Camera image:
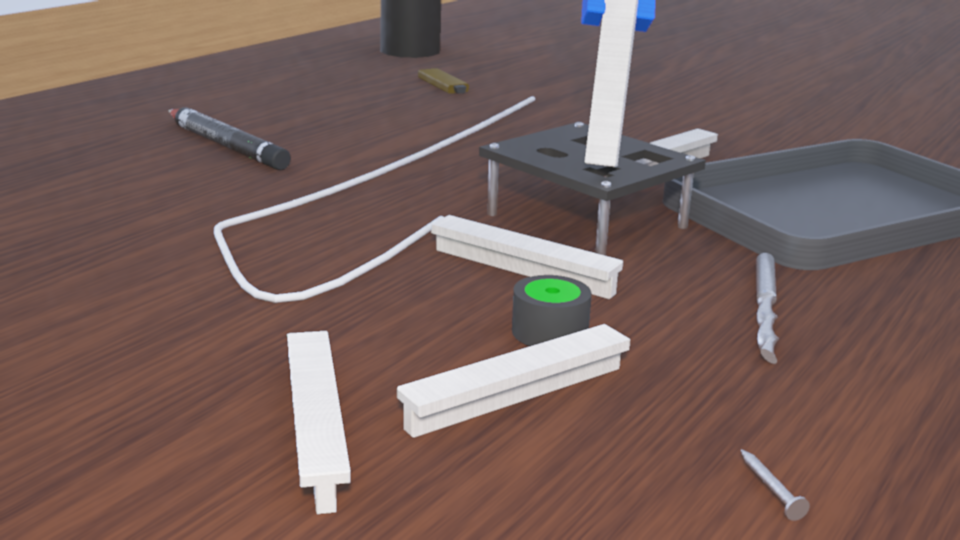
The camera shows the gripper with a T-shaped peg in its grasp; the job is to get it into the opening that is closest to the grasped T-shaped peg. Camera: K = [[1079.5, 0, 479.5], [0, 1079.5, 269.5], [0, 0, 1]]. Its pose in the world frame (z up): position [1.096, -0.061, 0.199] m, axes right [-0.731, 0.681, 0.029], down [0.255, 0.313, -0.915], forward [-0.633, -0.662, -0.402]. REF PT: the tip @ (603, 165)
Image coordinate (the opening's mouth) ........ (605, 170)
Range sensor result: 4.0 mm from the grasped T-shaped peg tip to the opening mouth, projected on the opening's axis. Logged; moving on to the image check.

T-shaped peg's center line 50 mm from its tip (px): (617, 58)
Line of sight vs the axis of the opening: 72°
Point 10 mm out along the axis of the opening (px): (606, 150)
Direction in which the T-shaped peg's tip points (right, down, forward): [-0.11, 0.99, 0.11]
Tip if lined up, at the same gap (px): (605, 162)
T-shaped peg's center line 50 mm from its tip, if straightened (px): (611, 60)
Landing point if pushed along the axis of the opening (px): (603, 173)

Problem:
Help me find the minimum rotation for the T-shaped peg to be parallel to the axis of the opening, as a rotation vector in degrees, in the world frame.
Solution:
[-9, 16, 0]

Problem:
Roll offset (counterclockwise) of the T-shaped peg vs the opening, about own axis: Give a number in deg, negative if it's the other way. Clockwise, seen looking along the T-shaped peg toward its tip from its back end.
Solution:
25

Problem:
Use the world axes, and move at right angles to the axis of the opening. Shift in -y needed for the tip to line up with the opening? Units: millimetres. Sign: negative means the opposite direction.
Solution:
2

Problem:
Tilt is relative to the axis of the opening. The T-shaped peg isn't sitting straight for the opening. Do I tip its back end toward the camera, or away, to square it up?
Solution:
Toward

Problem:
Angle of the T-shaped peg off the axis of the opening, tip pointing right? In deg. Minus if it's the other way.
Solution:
-3

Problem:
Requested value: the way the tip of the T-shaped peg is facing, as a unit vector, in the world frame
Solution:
[0.27, 0.16, -0.95]

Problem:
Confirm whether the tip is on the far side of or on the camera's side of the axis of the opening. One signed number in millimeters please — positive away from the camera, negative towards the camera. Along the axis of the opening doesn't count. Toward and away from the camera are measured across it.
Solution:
-5

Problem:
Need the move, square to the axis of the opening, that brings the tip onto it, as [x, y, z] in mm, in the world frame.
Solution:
[-4.3, -2.4, 0.0]
